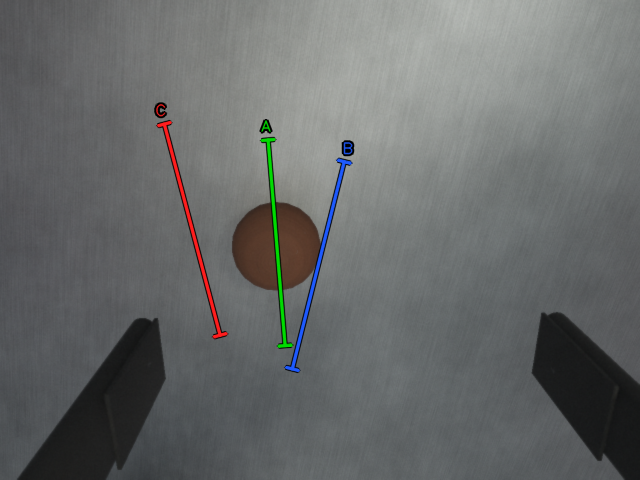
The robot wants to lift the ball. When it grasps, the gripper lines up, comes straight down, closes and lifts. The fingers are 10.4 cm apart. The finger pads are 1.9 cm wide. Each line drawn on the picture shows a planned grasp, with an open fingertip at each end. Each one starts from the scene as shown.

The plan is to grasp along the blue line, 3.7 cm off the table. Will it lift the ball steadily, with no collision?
No

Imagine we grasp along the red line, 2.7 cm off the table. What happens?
The fingers miss it, and close on air.
